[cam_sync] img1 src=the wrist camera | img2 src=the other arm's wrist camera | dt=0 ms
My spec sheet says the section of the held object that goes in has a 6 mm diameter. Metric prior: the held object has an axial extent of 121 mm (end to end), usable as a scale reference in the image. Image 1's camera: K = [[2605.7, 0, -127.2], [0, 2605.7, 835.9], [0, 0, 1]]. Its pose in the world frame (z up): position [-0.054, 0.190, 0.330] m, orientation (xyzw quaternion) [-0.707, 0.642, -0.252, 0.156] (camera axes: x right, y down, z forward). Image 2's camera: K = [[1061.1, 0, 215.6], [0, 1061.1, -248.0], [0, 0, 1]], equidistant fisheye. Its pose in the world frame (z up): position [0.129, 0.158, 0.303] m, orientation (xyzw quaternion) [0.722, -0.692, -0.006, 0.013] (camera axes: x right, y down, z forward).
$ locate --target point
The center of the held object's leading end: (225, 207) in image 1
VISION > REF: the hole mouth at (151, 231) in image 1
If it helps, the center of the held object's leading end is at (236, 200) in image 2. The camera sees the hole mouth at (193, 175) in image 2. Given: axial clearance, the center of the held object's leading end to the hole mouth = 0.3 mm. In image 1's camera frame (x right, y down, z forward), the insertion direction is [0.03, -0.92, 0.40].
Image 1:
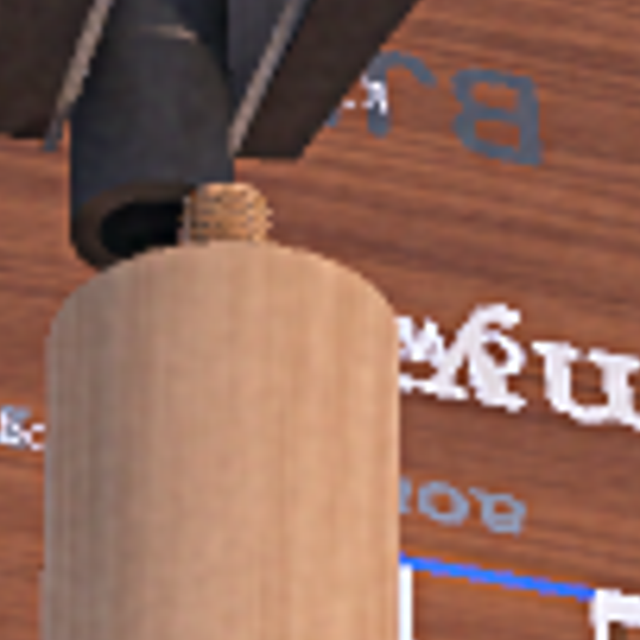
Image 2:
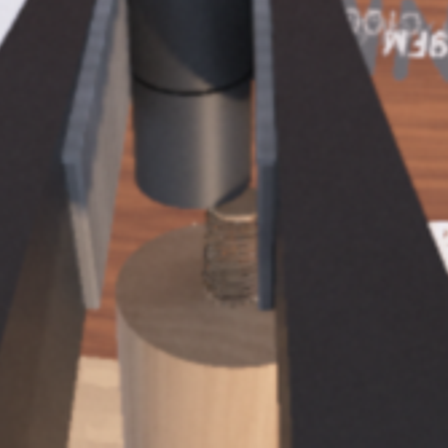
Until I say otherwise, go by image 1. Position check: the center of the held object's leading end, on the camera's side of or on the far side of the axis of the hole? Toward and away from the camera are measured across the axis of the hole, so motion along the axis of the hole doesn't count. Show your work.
Image 1: leading end at (225, 207), hole at (151, 231)
Image 2: leading end at (236, 200), hole at (193, 175)
Let g be the gap along the axis, d the offset away from image 1's camera, and s the offset to the right in image 1
s ≈ 5.1 mm
In image 1 it looks -1.4 mm out along the axis: 0.8 g + 0.6 d - 0.01 s = -1.4
In image 2 it looks 2.5 mm out along the axis: 0.83 g - 0.54 d + 0.17 s = 2.5
Solving: g = 0.3 mm, d = -2.6 mm
So: camera's side
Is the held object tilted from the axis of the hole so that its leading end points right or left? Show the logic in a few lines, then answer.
Leading end at (225, 207)
30 mm back along its center line: (219, 588)
If it were straight, that would be at (238, 588)
The difference has a component of 19.2 px left
At about 15.67 px/mm, that's 19.2 / 15.67 = 1.2 mm
Its back end leans asin(1.2 / 30) = 2° that way, so its leading end points right
So: right
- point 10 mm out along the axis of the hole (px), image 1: (154, 351)
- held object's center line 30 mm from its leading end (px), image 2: (224, 408)
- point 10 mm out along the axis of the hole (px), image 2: (195, 253)
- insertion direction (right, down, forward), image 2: [-0.01, -0.98, -0.20]
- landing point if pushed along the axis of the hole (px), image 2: (236, 197)
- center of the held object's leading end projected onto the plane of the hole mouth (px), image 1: (224, 204)
